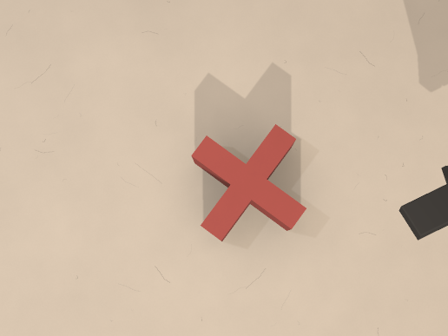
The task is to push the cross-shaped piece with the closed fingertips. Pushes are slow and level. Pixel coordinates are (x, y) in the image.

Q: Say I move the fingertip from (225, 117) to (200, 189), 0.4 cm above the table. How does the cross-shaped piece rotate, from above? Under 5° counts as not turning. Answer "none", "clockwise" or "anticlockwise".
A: anticlockwise
